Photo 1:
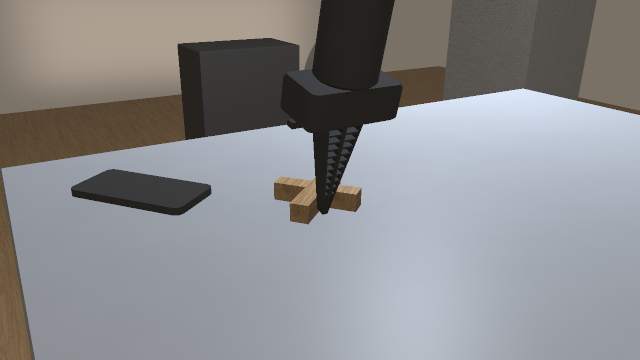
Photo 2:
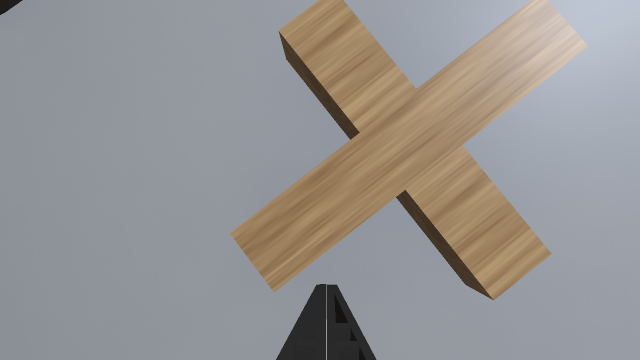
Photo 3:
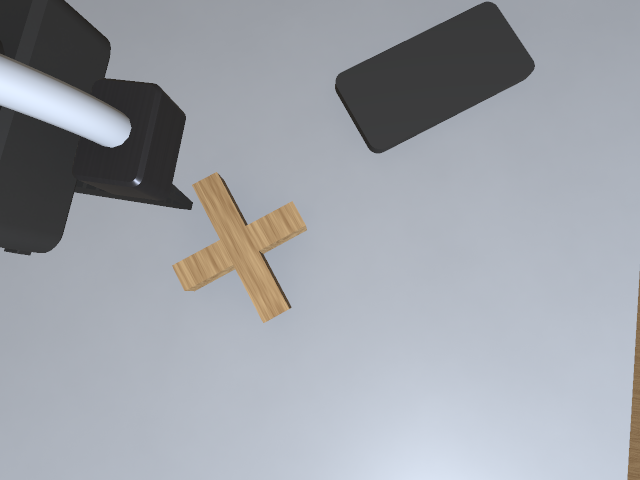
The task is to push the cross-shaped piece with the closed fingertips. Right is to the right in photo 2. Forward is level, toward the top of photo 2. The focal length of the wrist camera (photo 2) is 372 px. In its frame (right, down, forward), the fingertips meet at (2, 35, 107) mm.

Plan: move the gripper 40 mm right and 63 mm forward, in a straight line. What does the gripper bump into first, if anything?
The cross-shaped piece

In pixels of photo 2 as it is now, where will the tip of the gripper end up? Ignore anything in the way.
(461, 87)
